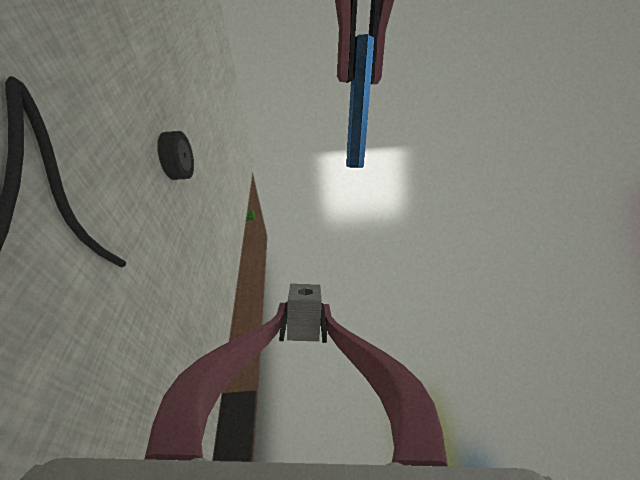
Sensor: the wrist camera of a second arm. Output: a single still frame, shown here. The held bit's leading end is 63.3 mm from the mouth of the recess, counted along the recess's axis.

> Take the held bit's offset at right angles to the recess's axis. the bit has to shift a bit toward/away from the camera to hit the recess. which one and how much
away, 6.3 mm

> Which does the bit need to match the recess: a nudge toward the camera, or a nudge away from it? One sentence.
It needs a nudge away from the camera.

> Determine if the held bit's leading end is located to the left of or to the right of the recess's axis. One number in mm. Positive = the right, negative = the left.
19.6

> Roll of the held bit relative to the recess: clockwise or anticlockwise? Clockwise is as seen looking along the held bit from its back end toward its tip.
Anticlockwise

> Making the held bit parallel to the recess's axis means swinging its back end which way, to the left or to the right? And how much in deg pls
Right, 1.0°

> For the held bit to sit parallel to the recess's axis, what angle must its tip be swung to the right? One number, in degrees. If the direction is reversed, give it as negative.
-1.0

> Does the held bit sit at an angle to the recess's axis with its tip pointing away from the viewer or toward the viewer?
Away
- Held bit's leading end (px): [354, 167]
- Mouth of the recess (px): [305, 291]
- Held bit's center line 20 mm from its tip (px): [358, 117]
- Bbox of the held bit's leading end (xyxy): [347, 166, 362, 168]
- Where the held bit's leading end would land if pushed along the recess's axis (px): [343, 299]
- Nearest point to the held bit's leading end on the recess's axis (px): [310, 164]
